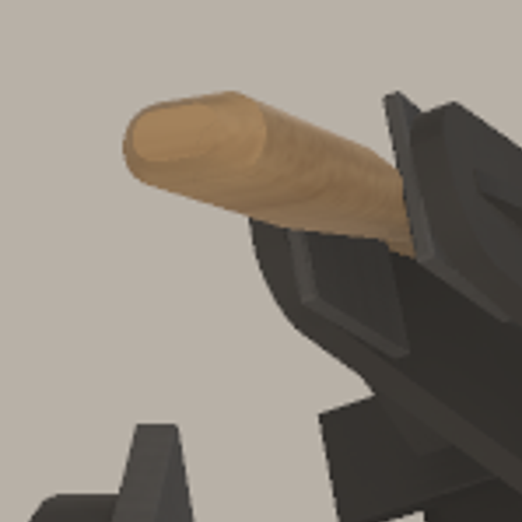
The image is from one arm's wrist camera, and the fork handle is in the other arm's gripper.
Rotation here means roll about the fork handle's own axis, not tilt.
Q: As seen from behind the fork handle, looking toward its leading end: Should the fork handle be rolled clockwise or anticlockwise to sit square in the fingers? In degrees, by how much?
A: clockwise, 10.6°

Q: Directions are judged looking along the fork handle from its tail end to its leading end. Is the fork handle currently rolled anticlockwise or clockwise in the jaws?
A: anticlockwise

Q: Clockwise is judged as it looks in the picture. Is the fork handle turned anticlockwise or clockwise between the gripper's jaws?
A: clockwise
